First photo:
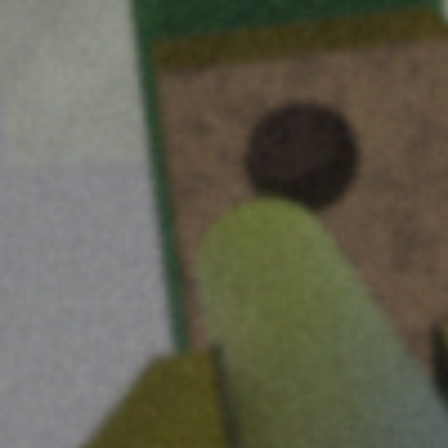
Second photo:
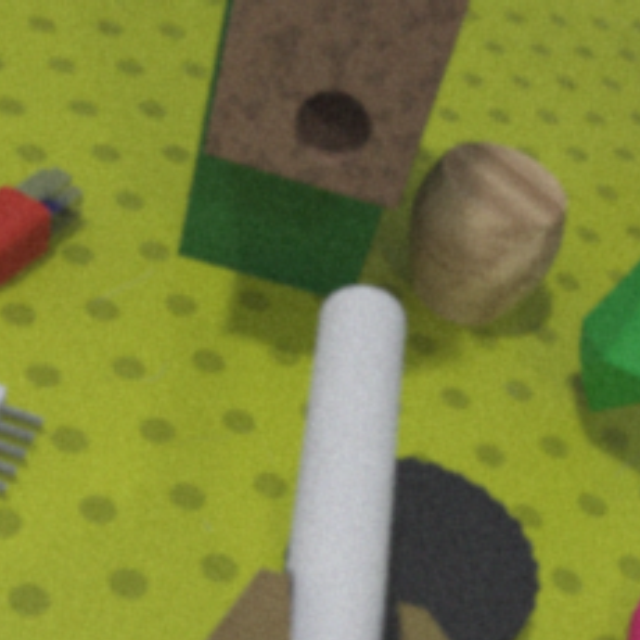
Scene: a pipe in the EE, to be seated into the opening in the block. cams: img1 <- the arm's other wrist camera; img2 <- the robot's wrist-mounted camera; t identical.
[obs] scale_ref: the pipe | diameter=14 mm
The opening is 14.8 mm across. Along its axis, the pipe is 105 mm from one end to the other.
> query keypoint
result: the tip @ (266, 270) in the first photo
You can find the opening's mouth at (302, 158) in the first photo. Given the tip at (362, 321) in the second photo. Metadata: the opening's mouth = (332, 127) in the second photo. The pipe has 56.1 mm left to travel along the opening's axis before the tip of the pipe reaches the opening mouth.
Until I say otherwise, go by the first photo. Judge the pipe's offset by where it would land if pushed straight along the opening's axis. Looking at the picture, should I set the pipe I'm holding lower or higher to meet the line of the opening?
higher
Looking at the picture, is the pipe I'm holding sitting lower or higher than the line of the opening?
lower
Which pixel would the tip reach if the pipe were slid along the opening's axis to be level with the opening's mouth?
(233, 174)
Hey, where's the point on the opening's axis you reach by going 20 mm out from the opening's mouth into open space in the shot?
(318, 185)
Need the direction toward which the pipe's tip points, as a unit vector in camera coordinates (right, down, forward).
[-0.03, -0.22, 0.98]
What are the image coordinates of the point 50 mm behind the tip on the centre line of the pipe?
(315, 387)
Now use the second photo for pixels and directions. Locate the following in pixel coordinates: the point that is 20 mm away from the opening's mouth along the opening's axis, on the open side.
(325, 187)
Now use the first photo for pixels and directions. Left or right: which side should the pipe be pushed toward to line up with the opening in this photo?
right
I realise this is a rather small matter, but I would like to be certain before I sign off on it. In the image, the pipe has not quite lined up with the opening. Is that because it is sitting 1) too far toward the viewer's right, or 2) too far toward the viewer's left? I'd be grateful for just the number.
2
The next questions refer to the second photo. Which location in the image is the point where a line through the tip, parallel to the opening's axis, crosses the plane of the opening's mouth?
(378, 137)
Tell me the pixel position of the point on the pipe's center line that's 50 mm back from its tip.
(337, 558)
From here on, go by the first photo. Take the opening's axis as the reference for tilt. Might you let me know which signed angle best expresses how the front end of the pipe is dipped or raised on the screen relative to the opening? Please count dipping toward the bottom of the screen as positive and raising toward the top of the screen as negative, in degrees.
+2.7°
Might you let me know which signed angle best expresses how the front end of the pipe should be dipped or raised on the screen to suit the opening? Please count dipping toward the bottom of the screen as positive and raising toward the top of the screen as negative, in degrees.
-2.7°
